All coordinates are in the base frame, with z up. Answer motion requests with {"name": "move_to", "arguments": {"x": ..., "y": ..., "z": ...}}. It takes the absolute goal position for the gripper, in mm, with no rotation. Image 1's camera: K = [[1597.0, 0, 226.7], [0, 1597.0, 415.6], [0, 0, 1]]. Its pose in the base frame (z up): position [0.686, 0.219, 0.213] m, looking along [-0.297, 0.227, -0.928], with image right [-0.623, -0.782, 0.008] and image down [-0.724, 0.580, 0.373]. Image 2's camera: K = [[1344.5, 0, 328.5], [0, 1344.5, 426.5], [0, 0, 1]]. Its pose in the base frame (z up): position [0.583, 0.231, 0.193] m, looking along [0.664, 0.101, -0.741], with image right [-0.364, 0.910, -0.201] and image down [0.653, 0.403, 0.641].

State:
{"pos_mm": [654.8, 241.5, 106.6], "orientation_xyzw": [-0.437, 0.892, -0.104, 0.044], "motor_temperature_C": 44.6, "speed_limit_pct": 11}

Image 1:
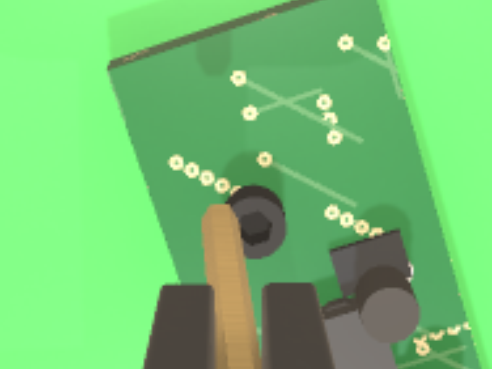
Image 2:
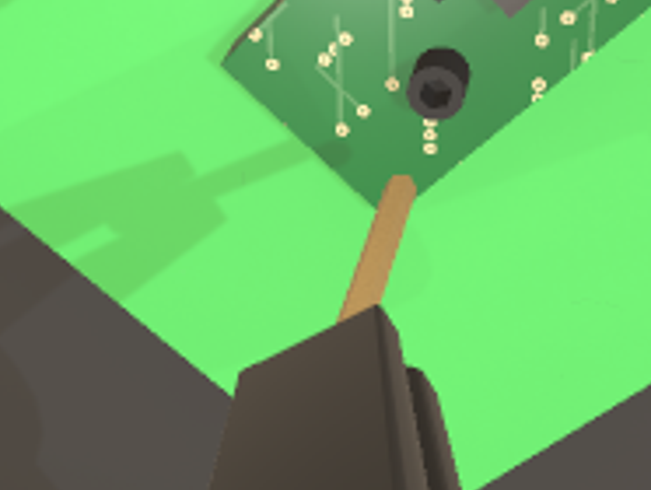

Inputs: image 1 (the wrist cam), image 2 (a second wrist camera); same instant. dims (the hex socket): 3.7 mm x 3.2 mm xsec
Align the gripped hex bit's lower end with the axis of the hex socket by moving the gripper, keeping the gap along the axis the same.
{"name": "move_to", "arguments": {"x": 649.6, "y": 241.2, "z": 106.6}}
